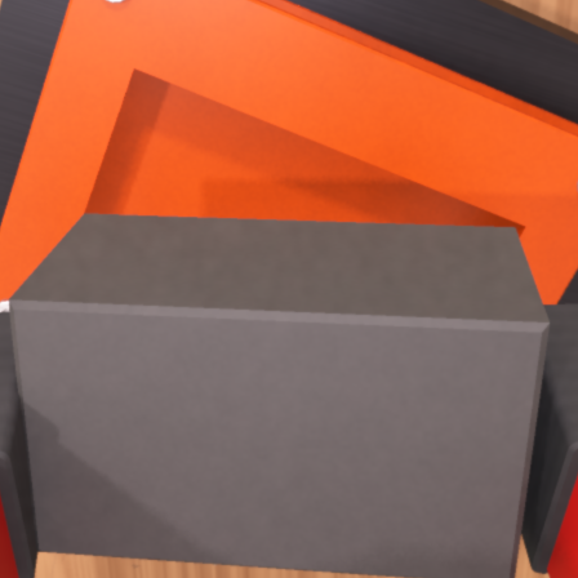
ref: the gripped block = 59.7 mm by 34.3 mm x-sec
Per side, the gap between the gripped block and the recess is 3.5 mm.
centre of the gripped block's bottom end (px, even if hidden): (292, 332)
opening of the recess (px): (284, 265)
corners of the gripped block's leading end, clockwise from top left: (91, 217), (507, 231), (484, 441), (105, 420)
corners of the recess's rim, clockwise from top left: (134, 68), (526, 226), (411, 431), (53, 302)
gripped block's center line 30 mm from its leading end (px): (273, 428)
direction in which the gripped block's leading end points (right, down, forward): [0.13, -0.44, 0.89]
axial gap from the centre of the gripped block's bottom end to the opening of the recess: 22.5 mm
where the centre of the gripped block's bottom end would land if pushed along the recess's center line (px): (287, 273)
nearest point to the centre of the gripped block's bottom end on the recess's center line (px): (289, 323)

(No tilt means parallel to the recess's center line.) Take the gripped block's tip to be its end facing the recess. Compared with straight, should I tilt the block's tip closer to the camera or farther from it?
Closer to the camera.

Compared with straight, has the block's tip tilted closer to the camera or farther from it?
Farther from the camera.

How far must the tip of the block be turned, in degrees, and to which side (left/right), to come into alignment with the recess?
7 degrees, left

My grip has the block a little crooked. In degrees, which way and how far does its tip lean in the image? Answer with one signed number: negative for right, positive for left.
-7°

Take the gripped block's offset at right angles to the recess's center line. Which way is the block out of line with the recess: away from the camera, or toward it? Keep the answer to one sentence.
It is out of line away from the camera.

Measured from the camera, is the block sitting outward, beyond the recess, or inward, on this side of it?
Outward

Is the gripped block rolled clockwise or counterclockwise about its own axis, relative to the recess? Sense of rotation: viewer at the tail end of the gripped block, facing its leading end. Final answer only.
counterclockwise

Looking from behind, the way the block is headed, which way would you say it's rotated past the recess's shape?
Counterclockwise.
